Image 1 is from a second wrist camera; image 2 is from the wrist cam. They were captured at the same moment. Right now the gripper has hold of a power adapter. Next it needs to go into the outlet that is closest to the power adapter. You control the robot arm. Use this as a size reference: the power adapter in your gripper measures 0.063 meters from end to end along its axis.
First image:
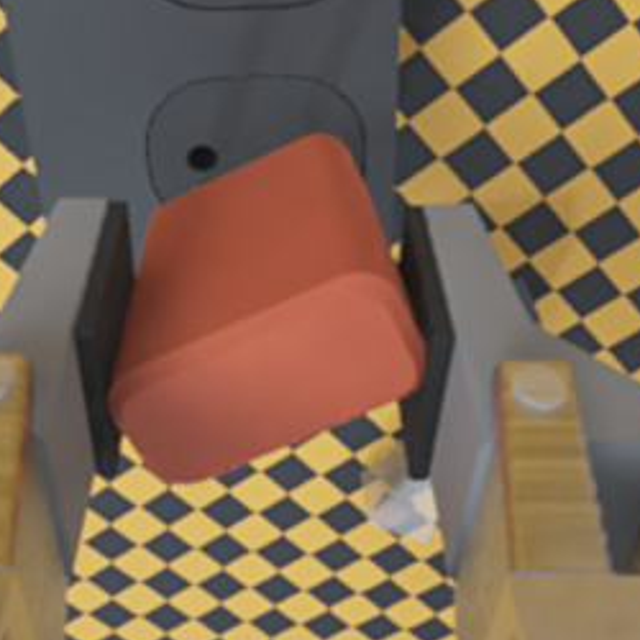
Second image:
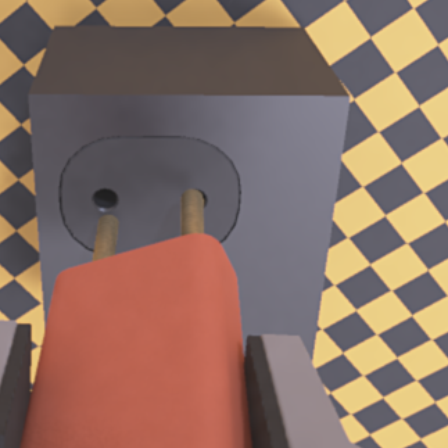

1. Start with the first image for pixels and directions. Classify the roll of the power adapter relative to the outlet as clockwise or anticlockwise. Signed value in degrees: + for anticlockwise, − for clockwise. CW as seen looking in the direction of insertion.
24
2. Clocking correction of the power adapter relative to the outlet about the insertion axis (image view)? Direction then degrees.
CW 24 deg
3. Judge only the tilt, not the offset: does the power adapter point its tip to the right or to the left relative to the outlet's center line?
Left
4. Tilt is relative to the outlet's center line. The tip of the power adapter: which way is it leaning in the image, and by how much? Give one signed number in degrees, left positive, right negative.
2°
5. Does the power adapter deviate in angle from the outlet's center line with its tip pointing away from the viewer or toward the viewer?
Away
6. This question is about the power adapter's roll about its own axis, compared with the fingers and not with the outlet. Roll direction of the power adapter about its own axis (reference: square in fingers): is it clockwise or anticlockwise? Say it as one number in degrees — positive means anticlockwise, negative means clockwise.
27
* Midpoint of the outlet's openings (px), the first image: (256, 158)
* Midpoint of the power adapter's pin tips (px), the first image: (255, 166)
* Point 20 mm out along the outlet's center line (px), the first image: (253, 217)
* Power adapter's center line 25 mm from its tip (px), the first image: (259, 228)
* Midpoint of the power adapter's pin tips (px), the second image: (149, 208)
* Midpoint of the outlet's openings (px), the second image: (149, 200)
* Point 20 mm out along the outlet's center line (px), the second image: (150, 260)
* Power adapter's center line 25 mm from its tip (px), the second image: (143, 302)
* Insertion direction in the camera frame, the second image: [0.01, -0.40, 0.92]
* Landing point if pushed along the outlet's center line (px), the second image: (149, 200)
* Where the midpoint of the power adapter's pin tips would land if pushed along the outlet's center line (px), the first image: (256, 158)
